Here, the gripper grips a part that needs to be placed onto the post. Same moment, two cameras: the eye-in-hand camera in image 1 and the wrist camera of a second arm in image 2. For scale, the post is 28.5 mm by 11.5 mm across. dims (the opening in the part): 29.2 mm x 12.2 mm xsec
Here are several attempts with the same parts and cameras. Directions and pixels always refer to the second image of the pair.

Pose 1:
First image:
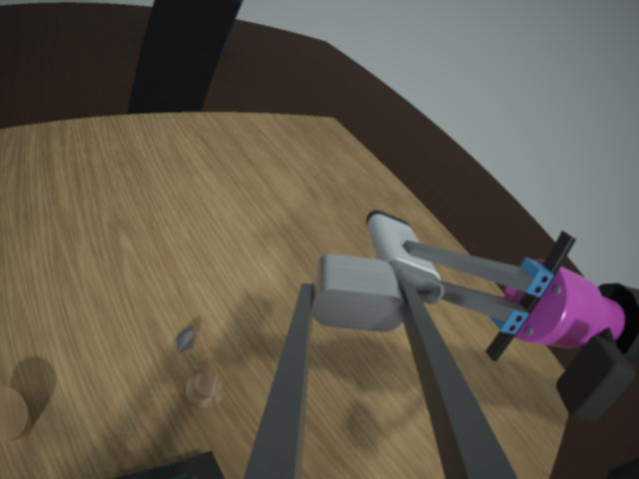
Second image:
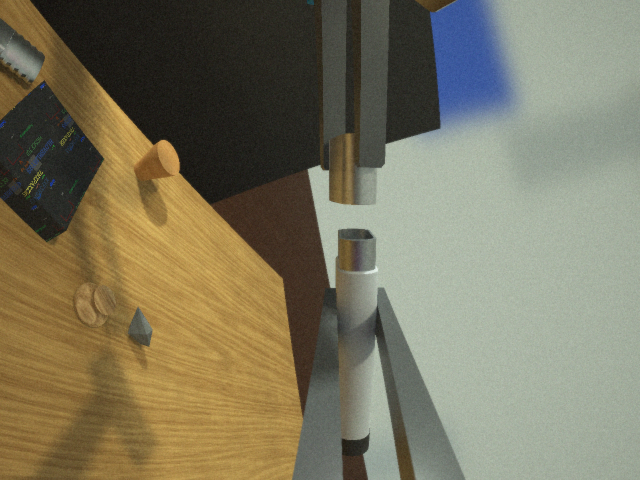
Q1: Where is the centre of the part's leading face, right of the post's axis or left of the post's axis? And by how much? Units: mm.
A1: left, 1.7 mm
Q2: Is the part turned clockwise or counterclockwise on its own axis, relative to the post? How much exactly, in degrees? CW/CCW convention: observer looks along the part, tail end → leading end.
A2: counterclockwise, 14 degrees
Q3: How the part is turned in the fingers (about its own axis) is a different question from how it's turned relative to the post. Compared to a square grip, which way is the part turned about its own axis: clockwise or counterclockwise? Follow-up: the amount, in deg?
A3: clockwise, 9 degrees
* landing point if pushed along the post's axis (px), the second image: (351, 223)

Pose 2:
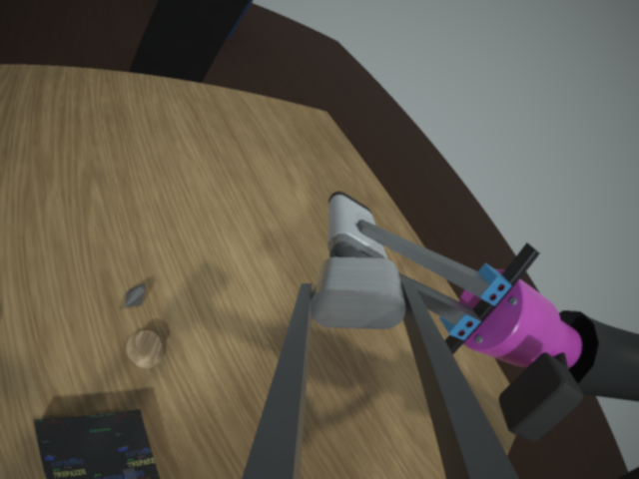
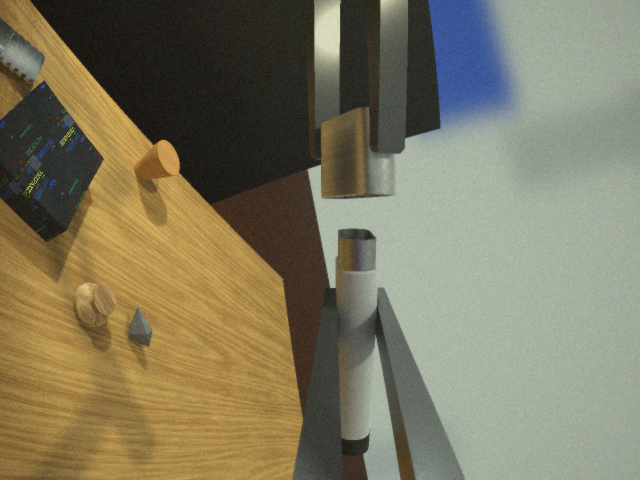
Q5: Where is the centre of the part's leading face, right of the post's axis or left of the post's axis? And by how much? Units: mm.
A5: right, 0.1 mm
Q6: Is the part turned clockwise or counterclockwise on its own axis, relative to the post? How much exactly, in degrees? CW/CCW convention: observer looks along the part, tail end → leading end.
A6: counterclockwise, 32 degrees
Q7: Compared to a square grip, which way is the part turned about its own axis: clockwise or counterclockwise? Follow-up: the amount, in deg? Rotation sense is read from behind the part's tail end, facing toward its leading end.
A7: 0 degrees
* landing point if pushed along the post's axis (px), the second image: (356, 232)

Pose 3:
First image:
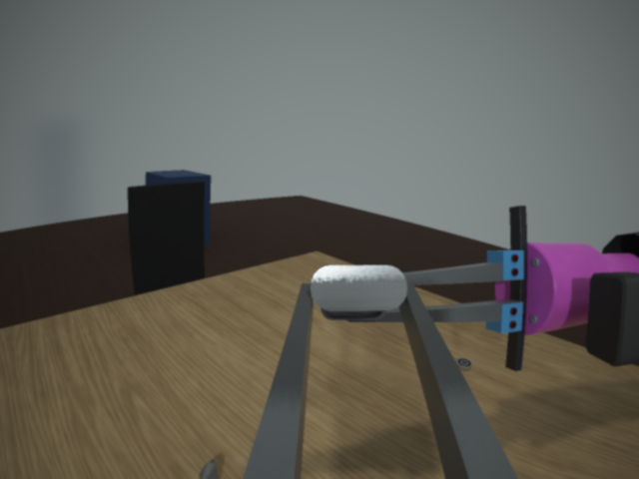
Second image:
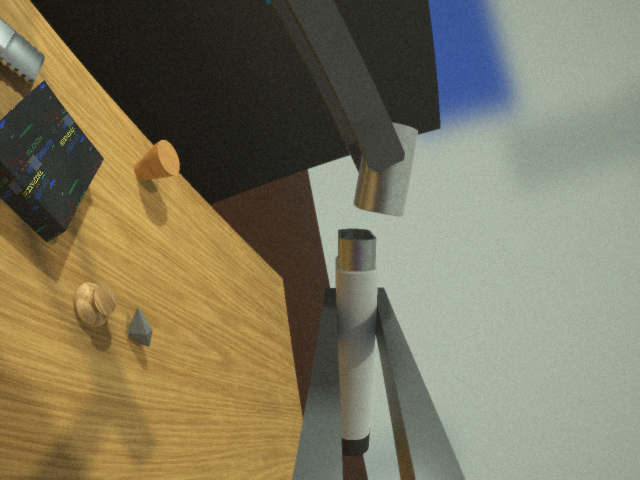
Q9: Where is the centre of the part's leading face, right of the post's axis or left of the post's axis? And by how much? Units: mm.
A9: right, 6.8 mm
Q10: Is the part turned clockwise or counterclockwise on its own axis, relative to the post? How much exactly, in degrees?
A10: 0 degrees
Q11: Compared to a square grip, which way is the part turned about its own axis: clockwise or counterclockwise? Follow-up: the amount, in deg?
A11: 0 degrees
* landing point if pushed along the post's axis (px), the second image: (375, 233)

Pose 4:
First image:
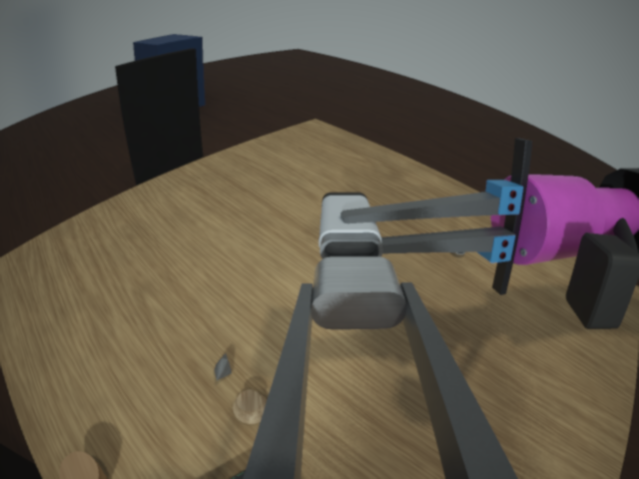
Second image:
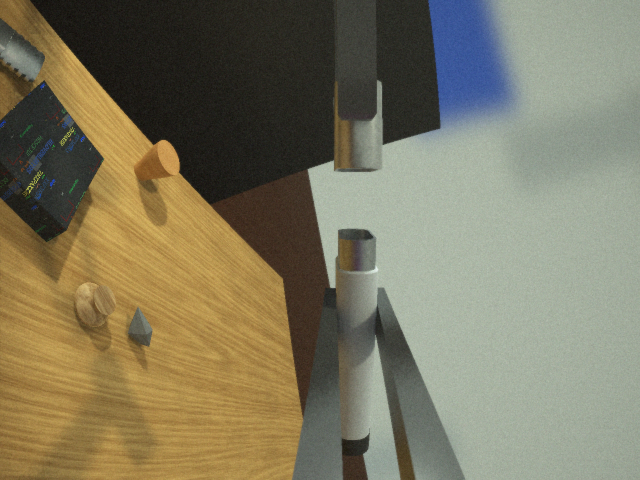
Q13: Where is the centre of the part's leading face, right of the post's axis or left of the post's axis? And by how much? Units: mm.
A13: 0.0 mm
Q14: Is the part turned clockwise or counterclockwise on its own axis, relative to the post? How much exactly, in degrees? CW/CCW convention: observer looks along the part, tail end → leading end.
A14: 0 degrees
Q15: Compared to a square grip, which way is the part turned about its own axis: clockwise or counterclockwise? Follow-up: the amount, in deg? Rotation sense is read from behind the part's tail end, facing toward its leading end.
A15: 0 degrees
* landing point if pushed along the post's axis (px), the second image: (355, 233)
